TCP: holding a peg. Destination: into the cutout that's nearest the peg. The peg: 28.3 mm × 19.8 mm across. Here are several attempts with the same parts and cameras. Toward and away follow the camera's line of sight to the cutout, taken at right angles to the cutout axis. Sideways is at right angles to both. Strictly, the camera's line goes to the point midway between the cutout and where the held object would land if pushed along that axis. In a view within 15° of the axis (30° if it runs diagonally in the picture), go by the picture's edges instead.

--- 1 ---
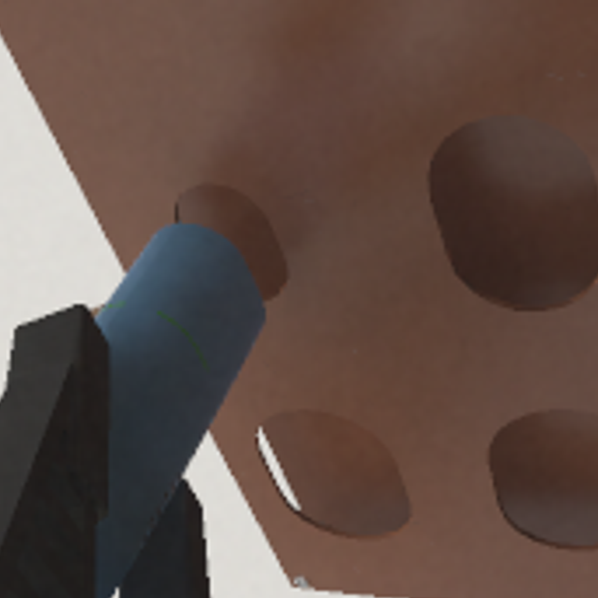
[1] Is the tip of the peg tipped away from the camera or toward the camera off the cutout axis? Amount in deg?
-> 0°
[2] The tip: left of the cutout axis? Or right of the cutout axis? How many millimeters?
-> 0.0 mm
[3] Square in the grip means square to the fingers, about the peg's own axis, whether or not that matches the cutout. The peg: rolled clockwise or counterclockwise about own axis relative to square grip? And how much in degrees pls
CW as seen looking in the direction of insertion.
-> 0°
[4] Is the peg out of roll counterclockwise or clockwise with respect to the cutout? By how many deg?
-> 0°

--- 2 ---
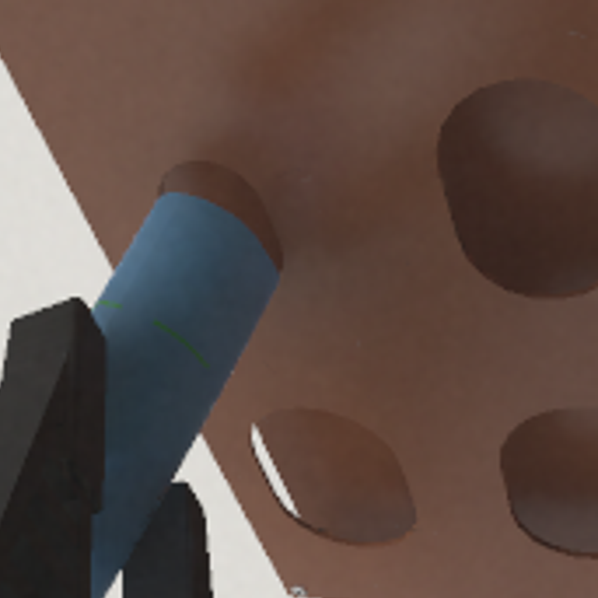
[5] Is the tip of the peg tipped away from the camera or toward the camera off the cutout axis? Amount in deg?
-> Toward, 21°
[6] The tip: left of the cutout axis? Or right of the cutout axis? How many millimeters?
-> Right, 1.0 mm
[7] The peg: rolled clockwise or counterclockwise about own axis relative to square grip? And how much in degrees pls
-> Clockwise, 9°
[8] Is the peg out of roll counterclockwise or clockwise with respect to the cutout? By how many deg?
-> Clockwise, 7°

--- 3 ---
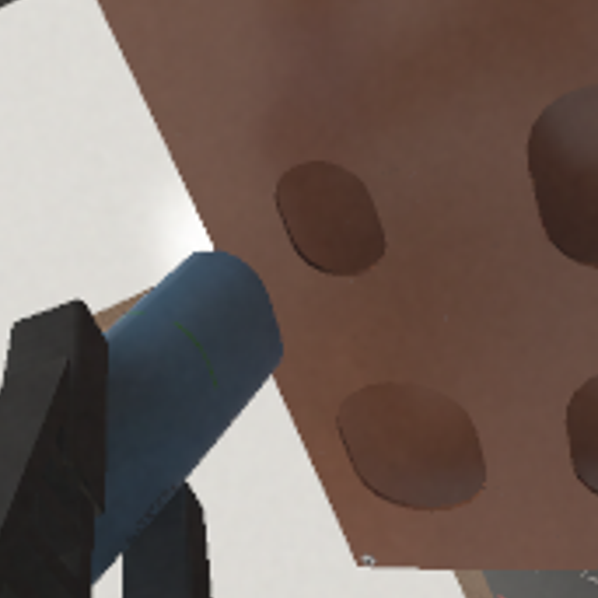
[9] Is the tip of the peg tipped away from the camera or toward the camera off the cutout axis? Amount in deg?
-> Away, 4°
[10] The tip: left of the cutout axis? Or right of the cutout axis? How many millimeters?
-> Left, 10.4 mm
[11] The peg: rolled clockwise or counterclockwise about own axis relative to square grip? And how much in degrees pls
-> Counterclockwise, 1°
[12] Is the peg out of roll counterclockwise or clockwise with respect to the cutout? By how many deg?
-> 0°

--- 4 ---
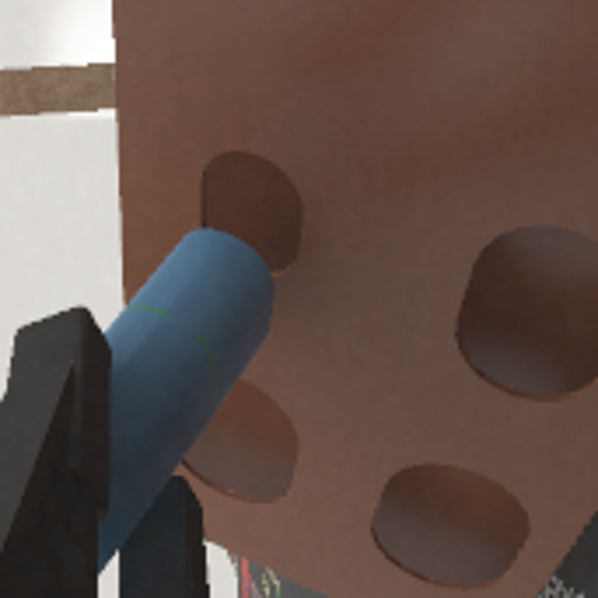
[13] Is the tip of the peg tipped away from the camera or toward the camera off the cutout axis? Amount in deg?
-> 0°
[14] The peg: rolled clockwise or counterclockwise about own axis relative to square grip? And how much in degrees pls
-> Clockwise, 26°
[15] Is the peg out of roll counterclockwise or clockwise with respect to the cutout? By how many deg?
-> 0°

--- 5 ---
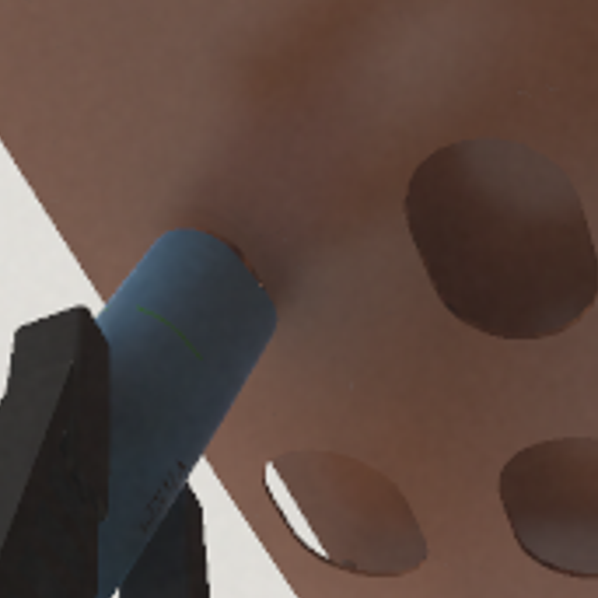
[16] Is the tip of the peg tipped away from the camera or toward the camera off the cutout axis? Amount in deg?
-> Away, 1°
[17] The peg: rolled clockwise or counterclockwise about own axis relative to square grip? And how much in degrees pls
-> Counterclockwise, 19°
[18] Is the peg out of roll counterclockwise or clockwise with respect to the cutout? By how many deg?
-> Counterclockwise, 14°

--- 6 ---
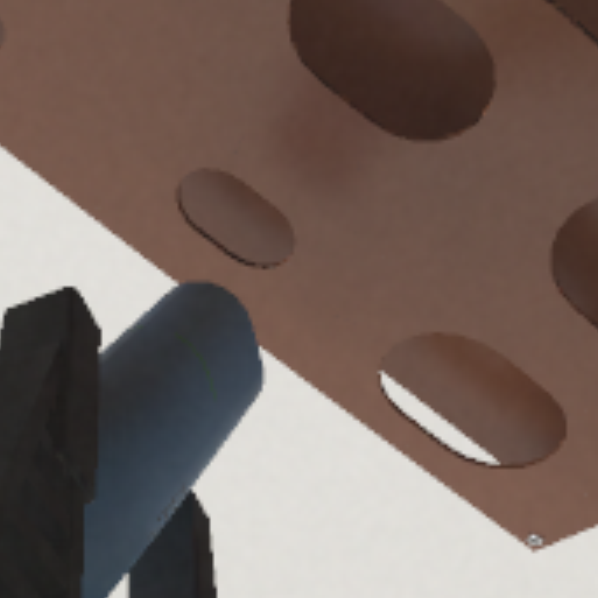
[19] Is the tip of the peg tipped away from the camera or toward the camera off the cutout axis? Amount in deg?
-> Away, 19°
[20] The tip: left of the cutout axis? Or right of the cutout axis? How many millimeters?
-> Right, 9.0 mm
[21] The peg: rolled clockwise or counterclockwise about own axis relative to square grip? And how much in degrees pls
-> 0°
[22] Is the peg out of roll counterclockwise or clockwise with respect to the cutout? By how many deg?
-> Clockwise, 34°

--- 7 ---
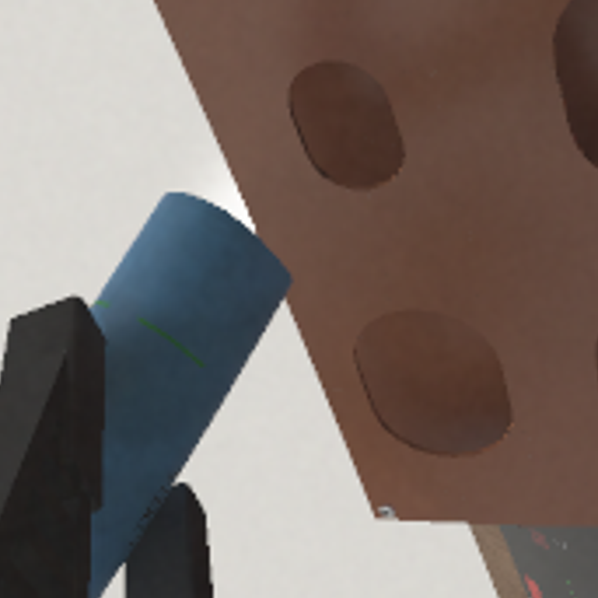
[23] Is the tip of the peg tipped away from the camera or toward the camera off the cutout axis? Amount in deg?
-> Toward, 26°
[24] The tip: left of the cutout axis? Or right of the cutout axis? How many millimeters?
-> Left, 8.6 mm
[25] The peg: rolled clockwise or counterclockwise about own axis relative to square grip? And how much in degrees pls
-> Counterclockwise, 1°
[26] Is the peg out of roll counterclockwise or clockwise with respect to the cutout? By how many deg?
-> Counterclockwise, 4°

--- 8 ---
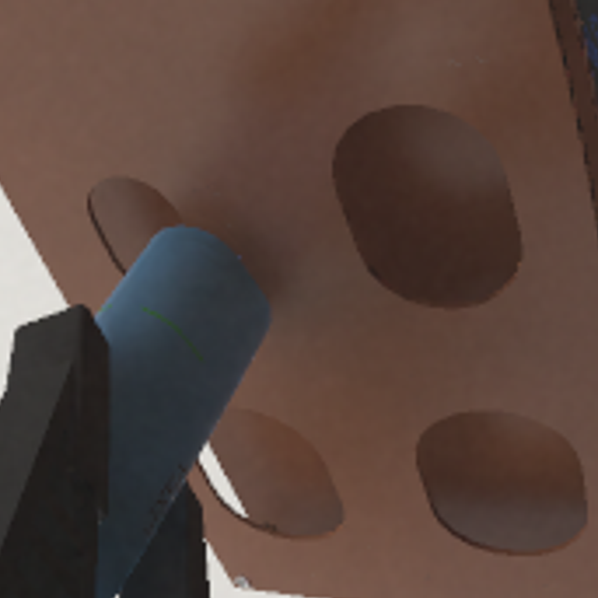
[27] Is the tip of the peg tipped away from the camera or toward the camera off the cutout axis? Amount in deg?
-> Away, 1°
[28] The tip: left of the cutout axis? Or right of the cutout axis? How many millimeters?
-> Right, 15.0 mm
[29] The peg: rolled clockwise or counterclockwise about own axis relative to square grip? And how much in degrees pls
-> Counterclockwise, 13°
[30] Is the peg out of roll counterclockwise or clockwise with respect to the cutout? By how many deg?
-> Counterclockwise, 13°
